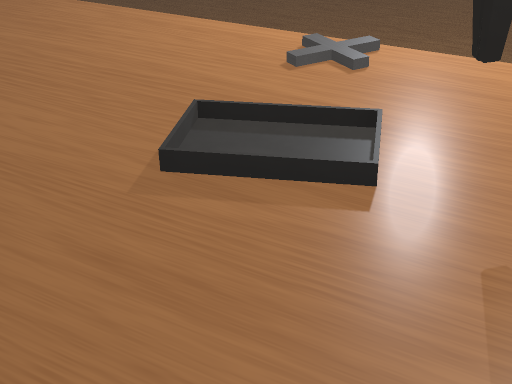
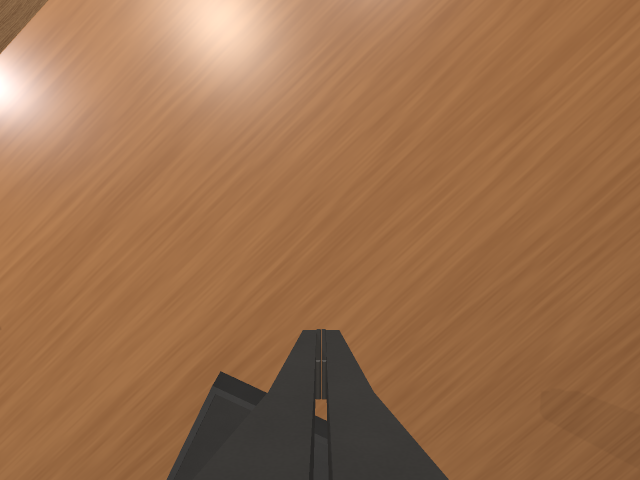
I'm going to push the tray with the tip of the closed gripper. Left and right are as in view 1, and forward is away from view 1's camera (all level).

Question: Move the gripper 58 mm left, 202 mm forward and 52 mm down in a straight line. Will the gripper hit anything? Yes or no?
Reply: No
